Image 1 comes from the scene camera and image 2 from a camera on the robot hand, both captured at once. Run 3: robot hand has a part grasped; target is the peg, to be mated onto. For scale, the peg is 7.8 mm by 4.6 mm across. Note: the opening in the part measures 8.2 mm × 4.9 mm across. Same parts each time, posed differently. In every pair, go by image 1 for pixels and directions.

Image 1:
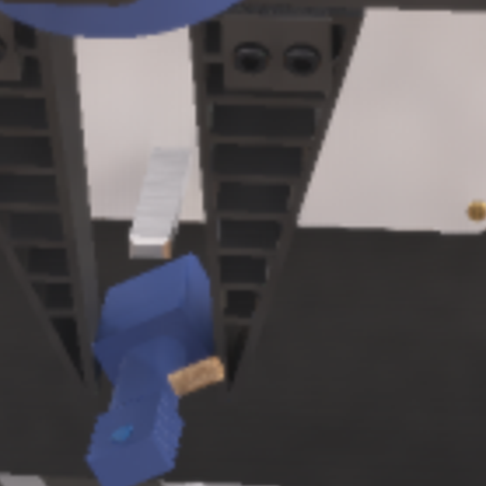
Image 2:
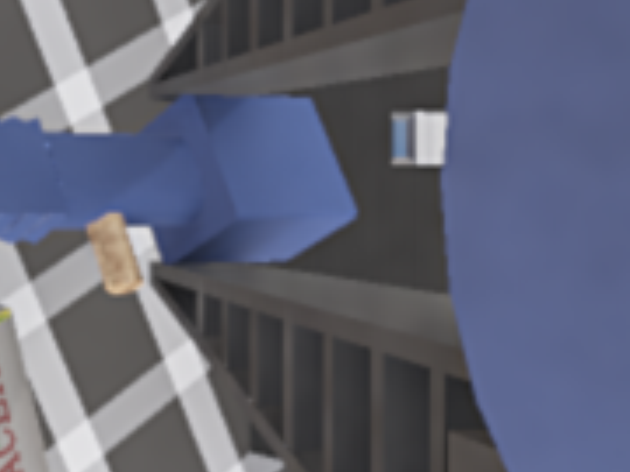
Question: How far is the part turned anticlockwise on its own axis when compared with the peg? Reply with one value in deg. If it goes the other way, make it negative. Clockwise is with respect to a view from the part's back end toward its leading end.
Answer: +28
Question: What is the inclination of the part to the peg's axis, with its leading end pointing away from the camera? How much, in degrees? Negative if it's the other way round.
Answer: 0
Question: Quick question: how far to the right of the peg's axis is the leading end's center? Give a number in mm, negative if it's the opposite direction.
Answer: +6.1
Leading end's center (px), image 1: (168, 304)
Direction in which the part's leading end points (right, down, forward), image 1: [0.11, -0.47, 0.87]

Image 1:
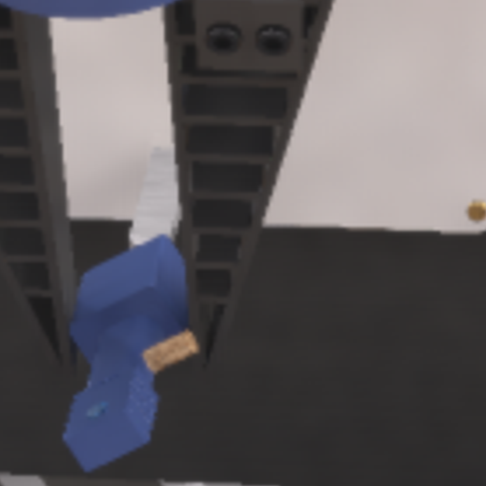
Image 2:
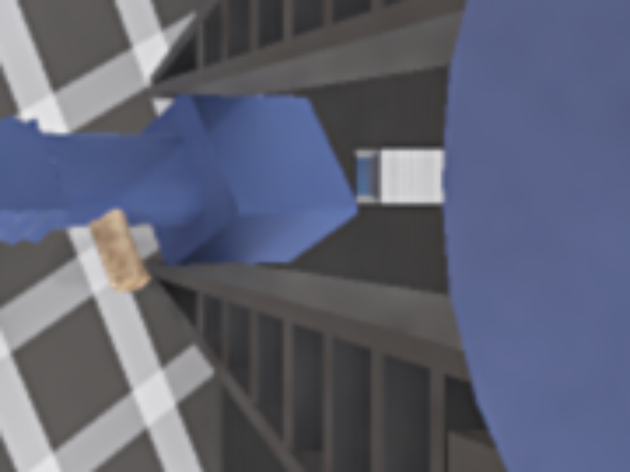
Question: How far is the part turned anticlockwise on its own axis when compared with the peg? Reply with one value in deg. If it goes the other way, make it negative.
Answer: +31
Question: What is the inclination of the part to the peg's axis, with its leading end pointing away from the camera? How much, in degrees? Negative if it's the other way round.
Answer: 0
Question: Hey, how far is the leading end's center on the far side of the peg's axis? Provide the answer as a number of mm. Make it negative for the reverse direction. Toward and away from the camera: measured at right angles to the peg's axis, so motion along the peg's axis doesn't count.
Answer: +1.1
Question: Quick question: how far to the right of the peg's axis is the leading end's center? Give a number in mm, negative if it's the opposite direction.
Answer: +0.8
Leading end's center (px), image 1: (144, 285)
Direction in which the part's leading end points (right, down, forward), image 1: [0.11, -0.47, 0.87]

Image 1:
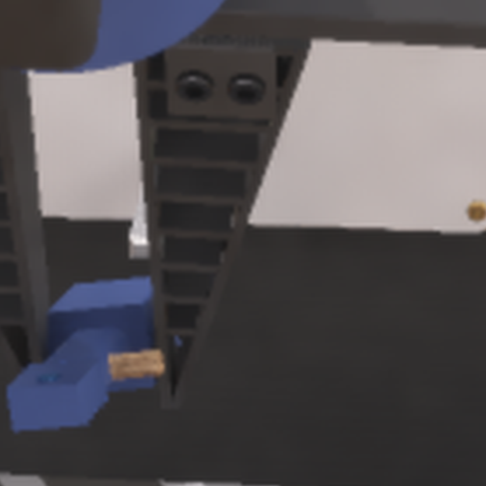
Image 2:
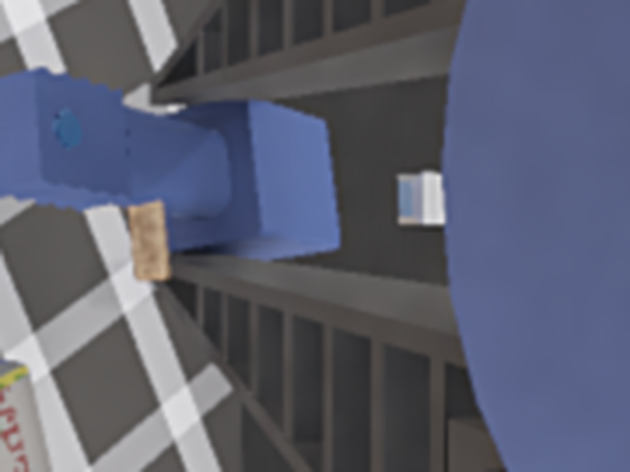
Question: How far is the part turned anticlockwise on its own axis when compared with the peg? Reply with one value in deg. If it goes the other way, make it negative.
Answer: +10
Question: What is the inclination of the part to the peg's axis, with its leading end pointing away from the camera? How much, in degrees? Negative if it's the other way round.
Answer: +11
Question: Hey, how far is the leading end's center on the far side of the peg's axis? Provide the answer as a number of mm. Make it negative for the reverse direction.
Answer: +1.7
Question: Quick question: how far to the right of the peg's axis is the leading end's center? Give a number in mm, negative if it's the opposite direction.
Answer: -0.8
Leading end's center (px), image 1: (126, 320)
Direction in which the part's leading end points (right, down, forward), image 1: [0.22, -0.27, 0.94]

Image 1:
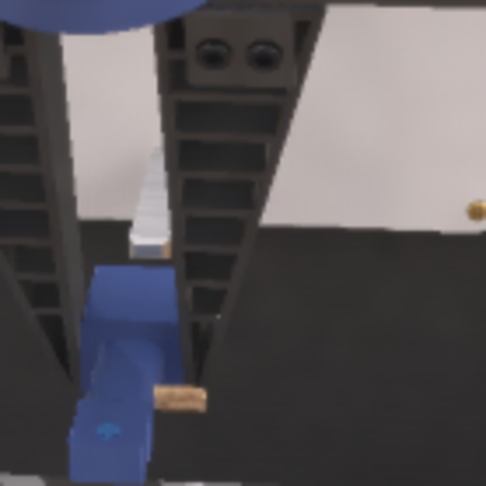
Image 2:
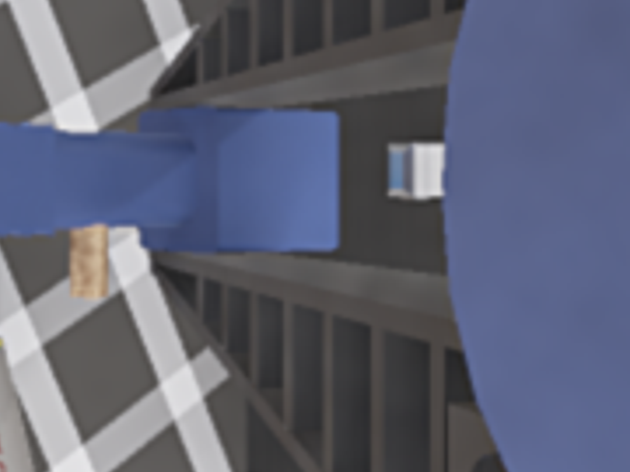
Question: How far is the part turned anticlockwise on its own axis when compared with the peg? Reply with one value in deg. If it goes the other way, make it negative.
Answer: 0
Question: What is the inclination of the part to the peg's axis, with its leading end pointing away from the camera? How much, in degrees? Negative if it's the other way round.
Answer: 0
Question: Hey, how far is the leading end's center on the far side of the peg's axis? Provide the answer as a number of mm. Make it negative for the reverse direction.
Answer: +1.3
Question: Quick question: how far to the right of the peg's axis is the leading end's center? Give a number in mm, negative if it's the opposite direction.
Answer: +1.8
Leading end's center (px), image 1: (145, 303)
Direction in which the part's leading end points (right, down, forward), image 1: [0.11, -0.48, 0.87]

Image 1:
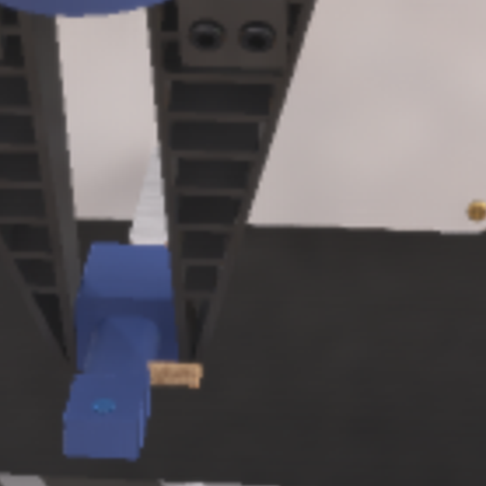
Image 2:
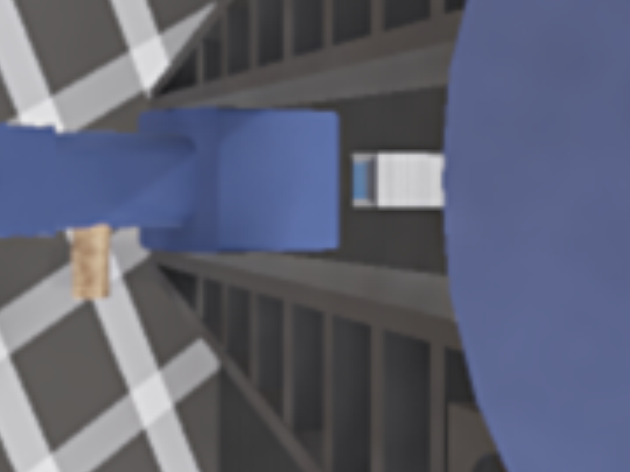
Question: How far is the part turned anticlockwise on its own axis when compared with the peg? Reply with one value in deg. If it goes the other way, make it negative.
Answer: 0
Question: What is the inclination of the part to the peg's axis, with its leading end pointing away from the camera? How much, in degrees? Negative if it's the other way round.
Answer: 0
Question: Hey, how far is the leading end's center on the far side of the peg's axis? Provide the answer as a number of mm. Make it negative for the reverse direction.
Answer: -0.1
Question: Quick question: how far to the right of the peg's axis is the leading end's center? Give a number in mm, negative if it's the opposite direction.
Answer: -0.1
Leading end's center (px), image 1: (140, 281)
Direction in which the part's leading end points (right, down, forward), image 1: [0.11, -0.48, 0.87]
